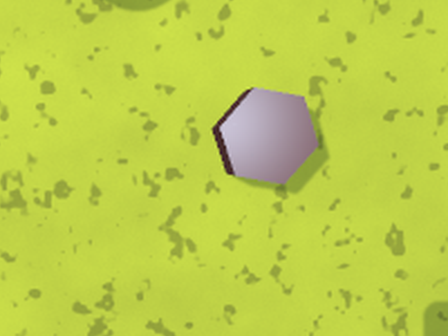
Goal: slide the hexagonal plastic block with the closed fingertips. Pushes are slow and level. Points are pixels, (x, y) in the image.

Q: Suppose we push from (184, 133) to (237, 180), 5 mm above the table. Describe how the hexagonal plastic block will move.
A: It slides, and turns counterclockwise by about 40° (seen from above).
